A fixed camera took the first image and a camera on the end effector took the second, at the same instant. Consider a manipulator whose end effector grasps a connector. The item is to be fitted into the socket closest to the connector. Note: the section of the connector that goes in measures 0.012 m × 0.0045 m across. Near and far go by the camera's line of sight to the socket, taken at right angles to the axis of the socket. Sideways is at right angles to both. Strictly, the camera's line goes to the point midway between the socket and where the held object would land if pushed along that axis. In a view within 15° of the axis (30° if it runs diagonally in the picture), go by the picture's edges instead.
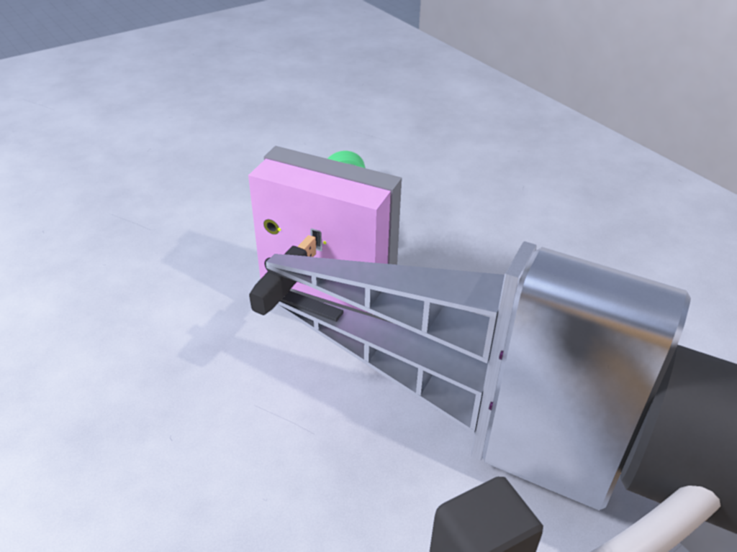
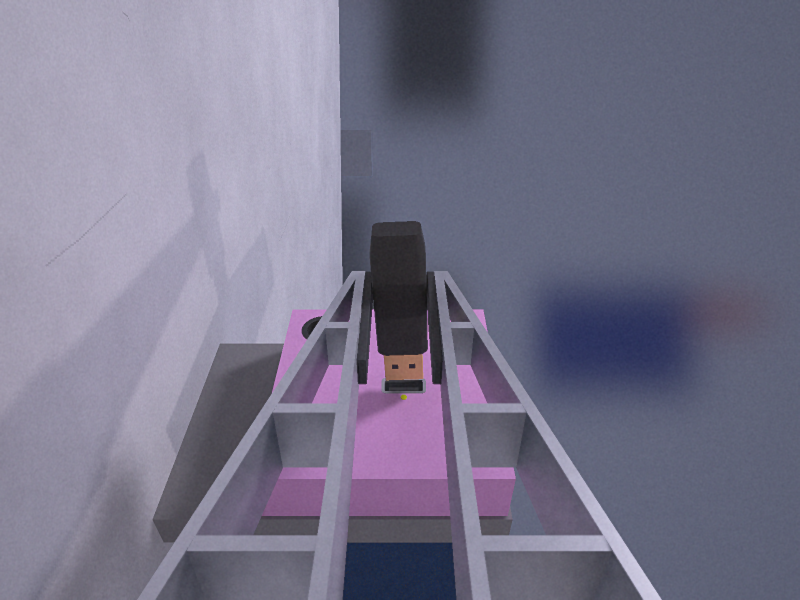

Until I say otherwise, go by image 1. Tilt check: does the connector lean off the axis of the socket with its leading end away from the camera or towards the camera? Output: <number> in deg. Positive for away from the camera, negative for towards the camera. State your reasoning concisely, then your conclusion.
Leading end at [312, 244]
50 mm back along its center line: [259, 302]
If it were straight, that would be at [265, 301]
The difference has a component of 5.0 px away from the camera
At about 1.24 px/mm, that's 5.0 / 1.24 = 4.0 mm
Its back end leans asin(4.0 / 50) = 5° that way, so its leading end points towards the camera
=> -5
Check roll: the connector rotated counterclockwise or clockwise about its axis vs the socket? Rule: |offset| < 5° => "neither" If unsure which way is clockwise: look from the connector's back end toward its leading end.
neither
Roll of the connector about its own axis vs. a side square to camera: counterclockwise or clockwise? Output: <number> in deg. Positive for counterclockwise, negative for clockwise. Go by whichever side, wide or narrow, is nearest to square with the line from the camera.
+34
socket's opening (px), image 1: [316, 239]
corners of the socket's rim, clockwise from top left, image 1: [311, 229], [319, 231], [320, 250], [312, 247]
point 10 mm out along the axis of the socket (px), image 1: [307, 250]
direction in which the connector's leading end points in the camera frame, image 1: [0.47, -0.61, 0.63]
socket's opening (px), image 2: [403, 385]
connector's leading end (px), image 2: [404, 375]
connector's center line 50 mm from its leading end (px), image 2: [396, 234]
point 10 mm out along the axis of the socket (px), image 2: [403, 363]
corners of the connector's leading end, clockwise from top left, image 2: [385, 371], [423, 370], [423, 379], [385, 380]
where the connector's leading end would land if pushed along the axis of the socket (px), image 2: [404, 385]
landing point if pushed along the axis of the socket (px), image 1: [316, 239]
